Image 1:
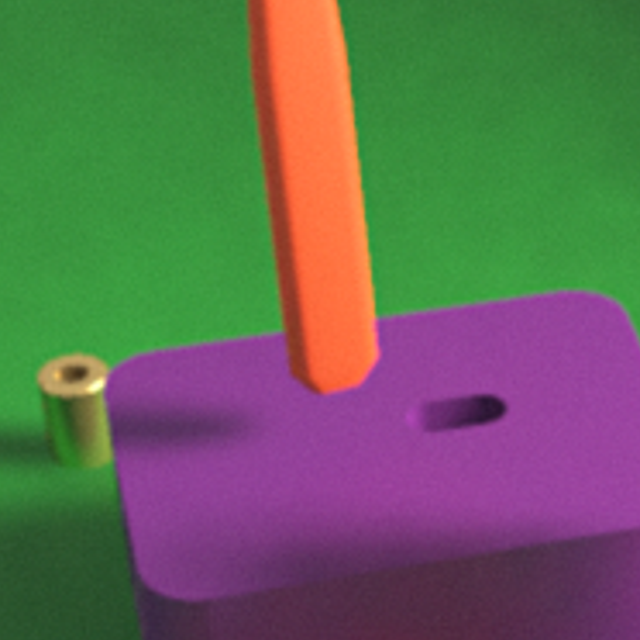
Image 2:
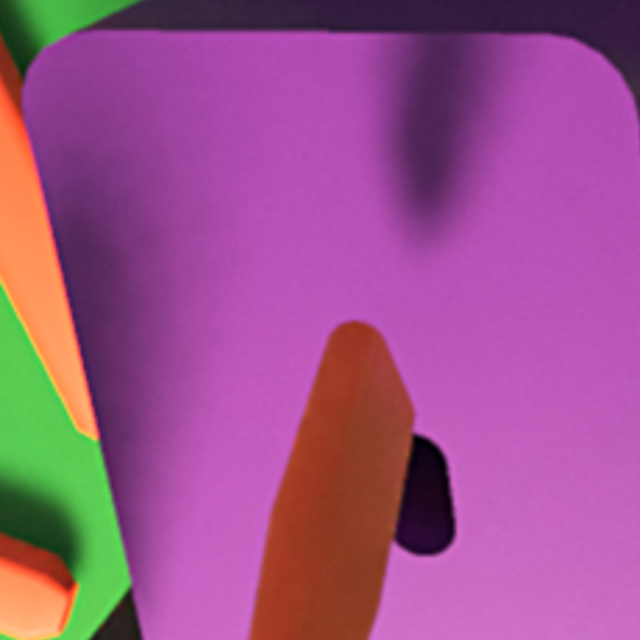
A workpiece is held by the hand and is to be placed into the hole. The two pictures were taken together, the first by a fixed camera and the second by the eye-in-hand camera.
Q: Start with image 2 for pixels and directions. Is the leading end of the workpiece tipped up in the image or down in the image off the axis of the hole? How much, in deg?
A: 0.1 degrees down

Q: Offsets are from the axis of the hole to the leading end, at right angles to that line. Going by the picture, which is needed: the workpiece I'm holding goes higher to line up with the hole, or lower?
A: lower

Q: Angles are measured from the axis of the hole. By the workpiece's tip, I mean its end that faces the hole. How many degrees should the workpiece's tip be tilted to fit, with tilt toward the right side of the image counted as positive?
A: 8.9°

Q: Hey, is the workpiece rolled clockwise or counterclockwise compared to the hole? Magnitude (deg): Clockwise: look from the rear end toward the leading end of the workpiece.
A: 14.4 degrees counterclockwise

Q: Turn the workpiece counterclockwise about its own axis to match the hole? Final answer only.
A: No
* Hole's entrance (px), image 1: (457, 413)
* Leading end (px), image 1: (335, 385)
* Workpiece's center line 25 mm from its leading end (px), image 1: (319, 251)
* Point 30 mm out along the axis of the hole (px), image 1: (448, 268)
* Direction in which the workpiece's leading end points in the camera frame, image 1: [0.02, 0.88, 0.48]
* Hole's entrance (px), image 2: (417, 495)
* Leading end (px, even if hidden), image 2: (374, 370)
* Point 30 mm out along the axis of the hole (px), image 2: (361, 592)
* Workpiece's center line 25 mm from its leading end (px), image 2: (356, 442)
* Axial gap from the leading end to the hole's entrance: 10.0 mm
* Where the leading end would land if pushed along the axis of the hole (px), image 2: (393, 344)
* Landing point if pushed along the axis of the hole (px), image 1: (339, 432)

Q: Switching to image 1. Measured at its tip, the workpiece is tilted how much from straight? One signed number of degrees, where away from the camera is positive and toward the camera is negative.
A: -8.8°

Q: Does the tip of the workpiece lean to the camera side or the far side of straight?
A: It leans to the camera side, by 8.8°.
